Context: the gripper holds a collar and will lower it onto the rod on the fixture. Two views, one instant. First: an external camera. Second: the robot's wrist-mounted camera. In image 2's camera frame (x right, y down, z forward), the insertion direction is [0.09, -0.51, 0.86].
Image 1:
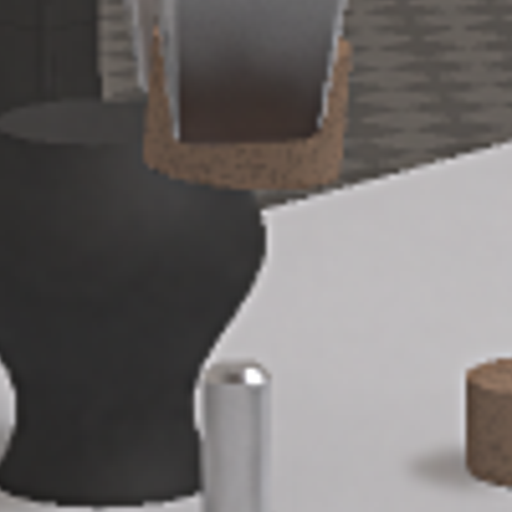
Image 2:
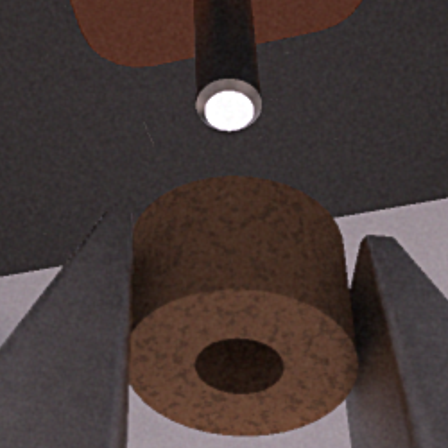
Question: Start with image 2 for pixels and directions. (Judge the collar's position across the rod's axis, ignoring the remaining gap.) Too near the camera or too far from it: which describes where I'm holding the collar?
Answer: Too far from it.
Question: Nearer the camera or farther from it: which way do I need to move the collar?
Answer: Nearer the camera.
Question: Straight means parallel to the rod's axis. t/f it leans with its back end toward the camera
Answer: false
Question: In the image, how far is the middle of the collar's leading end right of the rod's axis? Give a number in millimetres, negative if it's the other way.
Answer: -0.2
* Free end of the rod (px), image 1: x=236, y=366
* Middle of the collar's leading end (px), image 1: x=241, y=167
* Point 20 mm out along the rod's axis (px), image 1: x=234, y=174
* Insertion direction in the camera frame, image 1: [0.01, 0.99, 0.16]
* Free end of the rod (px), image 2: x=229, y=111
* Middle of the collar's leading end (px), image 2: x=235, y=249
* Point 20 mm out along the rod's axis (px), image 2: x=237, y=238
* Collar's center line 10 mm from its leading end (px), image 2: x=238, y=335
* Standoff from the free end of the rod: 20.7 mm
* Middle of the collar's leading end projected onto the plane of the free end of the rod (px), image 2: x=227, y=116
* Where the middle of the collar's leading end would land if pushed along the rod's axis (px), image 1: x=243, y=365
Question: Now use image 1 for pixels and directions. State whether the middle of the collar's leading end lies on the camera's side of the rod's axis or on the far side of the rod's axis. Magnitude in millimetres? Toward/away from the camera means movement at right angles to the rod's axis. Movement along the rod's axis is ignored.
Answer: 0.0 mm
